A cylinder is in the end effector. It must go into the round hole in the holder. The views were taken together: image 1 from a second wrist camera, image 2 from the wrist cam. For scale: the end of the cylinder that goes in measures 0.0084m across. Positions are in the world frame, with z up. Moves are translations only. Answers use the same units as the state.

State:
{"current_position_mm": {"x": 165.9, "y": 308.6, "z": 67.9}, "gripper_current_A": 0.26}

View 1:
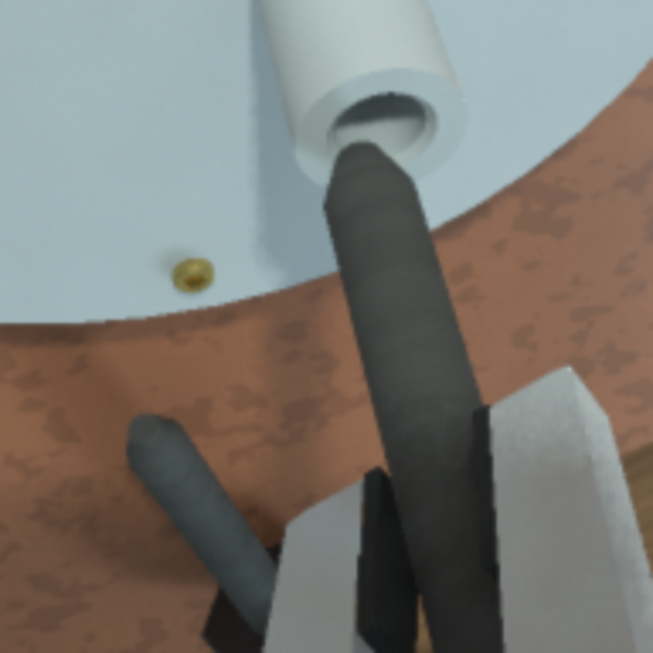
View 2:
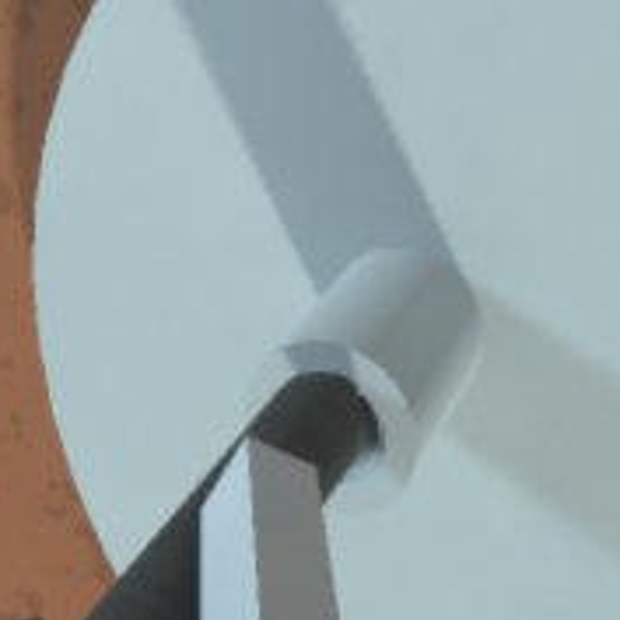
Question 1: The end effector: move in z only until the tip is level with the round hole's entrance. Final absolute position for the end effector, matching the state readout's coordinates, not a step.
{"x": 165.9, "y": 308.6, "z": 67.7}
